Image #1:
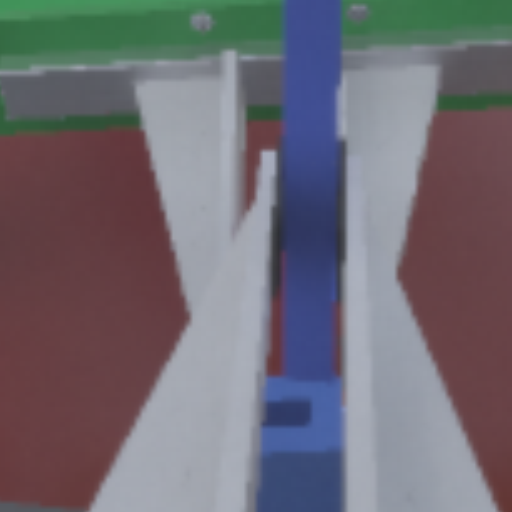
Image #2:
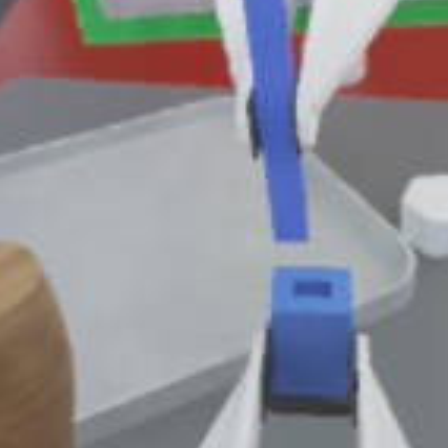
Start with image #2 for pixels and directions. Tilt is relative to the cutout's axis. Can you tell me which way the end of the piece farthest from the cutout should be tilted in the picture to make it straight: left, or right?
Right

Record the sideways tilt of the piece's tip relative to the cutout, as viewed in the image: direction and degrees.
Right, 5°

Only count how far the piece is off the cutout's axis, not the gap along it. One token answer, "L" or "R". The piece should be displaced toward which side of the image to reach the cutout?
R

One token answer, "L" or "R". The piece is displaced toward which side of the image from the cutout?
L

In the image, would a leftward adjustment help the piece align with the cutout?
No

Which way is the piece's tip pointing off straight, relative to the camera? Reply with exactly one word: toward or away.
toward

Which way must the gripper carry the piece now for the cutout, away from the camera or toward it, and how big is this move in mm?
Toward the camera, 3.4 mm.

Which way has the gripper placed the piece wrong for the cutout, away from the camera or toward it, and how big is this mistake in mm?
Away from the camera, 3.4 mm.
